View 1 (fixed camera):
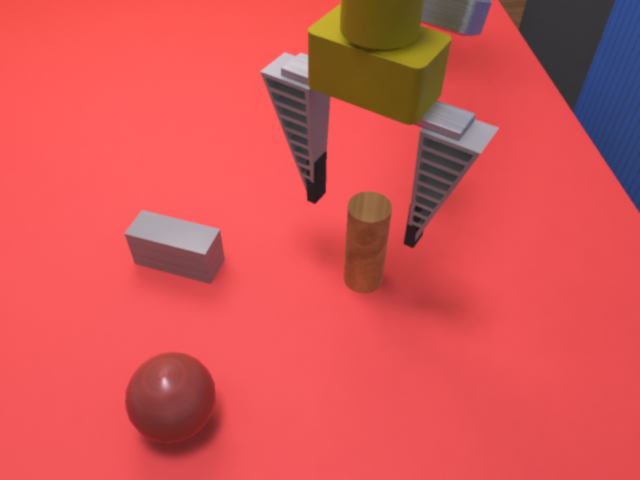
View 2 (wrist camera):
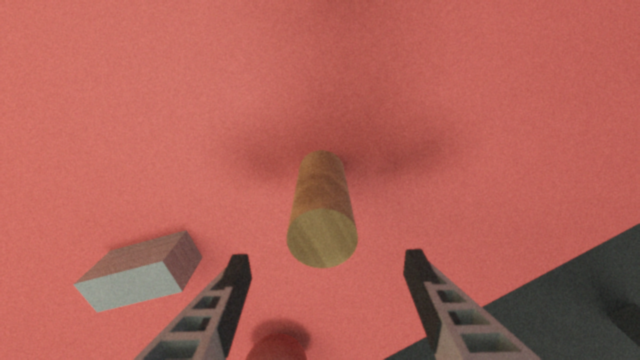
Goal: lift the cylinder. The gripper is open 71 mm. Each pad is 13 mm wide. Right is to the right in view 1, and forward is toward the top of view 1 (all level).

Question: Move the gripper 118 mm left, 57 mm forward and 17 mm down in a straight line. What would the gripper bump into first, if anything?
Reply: The cylinder
